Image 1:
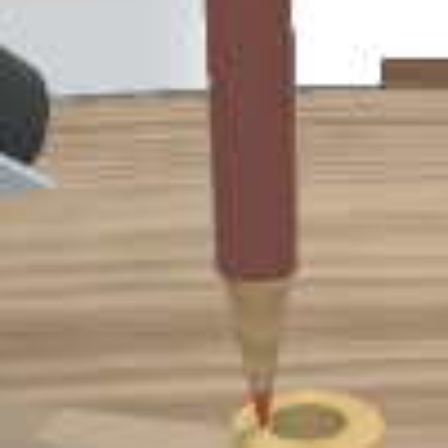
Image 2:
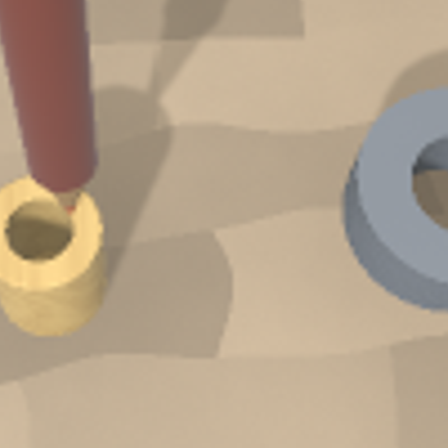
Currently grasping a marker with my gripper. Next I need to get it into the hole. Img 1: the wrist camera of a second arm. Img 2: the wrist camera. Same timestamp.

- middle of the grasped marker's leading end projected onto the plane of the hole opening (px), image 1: (262, 426)
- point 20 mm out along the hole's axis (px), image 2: (31, 193)
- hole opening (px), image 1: (306, 422)
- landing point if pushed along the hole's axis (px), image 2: (70, 211)
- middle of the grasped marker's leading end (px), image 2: (70, 211)
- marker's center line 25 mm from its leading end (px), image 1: (257, 266)
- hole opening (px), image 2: (39, 230)
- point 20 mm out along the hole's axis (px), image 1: (304, 296)
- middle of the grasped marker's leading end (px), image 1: (262, 425)
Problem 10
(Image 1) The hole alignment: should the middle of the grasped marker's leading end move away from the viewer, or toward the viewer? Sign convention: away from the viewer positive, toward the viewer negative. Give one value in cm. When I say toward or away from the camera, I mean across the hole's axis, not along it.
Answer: 0.10
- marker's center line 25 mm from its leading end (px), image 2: (62, 160)
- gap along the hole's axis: 0.02 cm
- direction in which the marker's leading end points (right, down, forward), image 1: [0.01, 0.86, 0.51]
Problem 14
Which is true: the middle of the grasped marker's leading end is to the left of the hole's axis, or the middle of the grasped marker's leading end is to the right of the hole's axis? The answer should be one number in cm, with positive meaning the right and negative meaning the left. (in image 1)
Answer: -0.65
